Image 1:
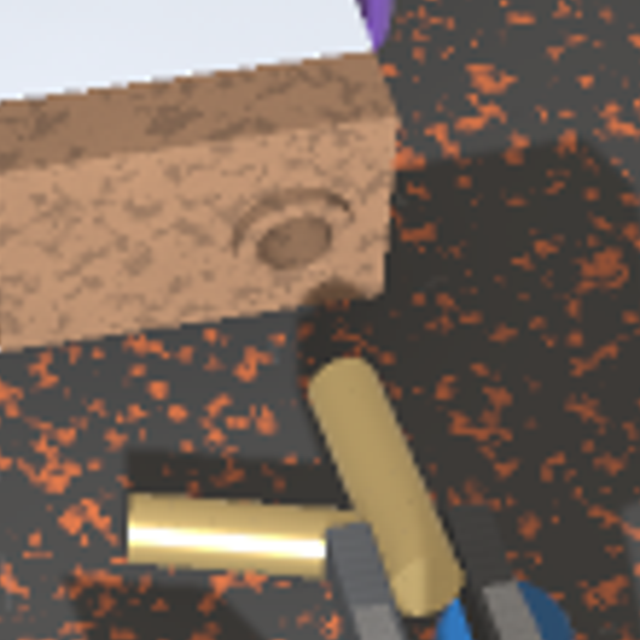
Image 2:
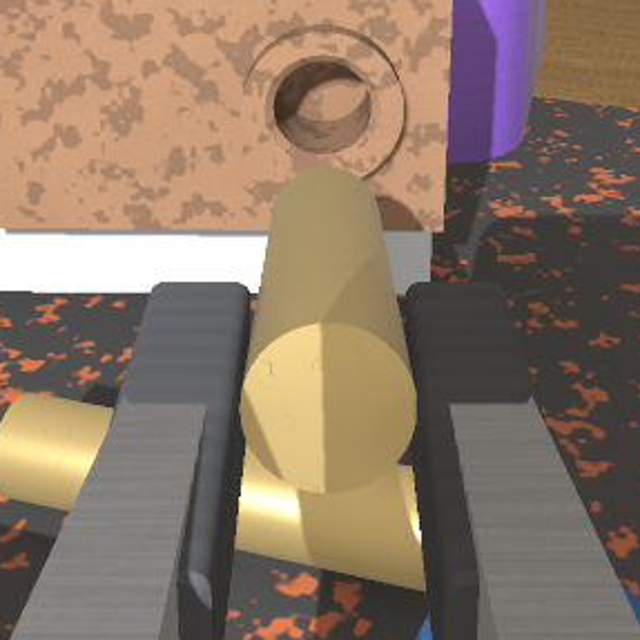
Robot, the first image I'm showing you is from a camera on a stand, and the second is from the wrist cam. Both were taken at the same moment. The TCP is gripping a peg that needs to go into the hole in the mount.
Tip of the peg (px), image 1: (343, 386)
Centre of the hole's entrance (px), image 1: (297, 247)
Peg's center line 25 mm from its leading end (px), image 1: (378, 470)
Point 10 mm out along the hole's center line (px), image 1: (309, 284)
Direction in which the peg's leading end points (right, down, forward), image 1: [-0.22, -0.60, 0.77]
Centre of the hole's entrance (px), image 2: (322, 111)
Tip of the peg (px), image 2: (325, 219)
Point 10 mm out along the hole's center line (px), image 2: (322, 133)
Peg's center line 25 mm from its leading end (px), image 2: (326, 280)
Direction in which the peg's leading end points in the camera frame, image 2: [-0.01, -0.12, 0.99]
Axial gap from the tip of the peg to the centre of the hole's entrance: 34.5 mm
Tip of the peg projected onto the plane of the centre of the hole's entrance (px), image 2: (326, 126)
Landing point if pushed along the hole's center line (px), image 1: (299, 256)
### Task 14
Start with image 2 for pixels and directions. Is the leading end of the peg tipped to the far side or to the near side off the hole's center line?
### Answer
Far side
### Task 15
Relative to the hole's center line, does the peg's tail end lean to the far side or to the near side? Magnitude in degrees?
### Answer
10 deg to the near side
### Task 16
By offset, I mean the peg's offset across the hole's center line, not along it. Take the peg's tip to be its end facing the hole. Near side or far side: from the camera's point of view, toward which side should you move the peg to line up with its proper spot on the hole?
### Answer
Near side
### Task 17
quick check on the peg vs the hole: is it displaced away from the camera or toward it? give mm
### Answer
away from the camera, 2.5 mm
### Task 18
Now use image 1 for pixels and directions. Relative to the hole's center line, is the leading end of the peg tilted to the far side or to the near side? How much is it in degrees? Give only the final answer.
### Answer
9 deg to the far side
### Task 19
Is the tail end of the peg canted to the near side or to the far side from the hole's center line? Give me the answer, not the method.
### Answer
Near side
